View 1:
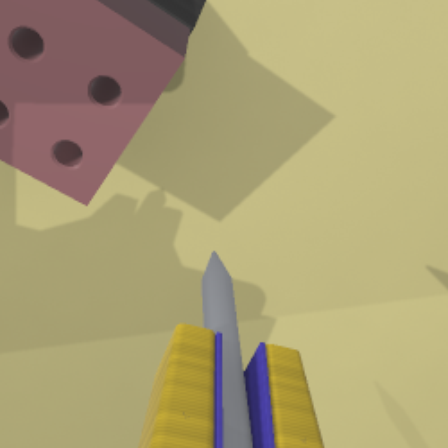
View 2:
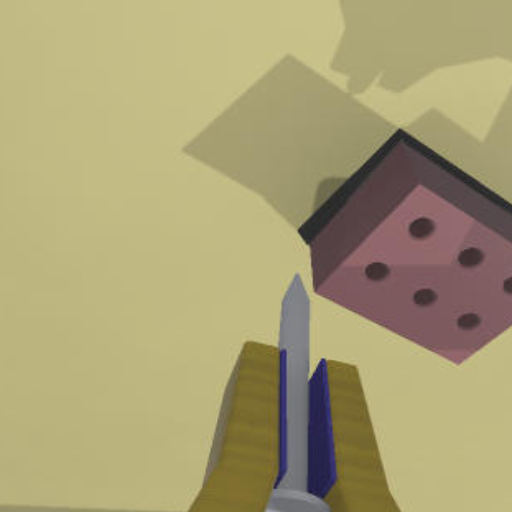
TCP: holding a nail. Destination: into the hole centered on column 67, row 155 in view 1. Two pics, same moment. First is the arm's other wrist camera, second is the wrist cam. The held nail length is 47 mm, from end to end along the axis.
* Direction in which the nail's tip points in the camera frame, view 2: [0.06, -0.58, 0.81]
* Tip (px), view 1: x=214, y=252

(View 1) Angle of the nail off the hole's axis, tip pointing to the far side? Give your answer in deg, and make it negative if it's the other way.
0
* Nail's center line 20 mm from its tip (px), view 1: x=221, y=333
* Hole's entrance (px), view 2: x=421, y=229
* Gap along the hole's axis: 24.6 mm
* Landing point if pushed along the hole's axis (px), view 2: x=293, y=204
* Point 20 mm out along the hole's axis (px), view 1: x=42, y=204
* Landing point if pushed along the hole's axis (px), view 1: x=215, y=185

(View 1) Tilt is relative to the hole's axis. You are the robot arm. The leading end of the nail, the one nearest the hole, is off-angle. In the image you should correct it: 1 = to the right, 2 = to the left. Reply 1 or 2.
1
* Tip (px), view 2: x=297, y=274

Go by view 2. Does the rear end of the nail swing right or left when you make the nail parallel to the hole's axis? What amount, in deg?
3° right

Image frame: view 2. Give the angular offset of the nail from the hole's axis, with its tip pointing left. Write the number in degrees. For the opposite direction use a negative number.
-3
